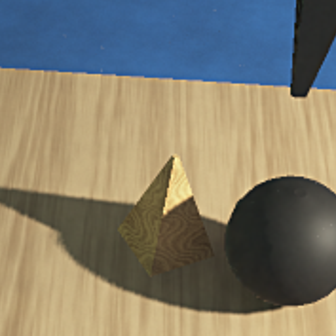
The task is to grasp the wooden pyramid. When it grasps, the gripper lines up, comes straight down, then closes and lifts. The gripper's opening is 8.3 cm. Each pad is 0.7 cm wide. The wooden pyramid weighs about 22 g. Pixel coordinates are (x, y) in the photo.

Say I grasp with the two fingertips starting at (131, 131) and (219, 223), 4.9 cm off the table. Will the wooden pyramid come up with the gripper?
Yes.
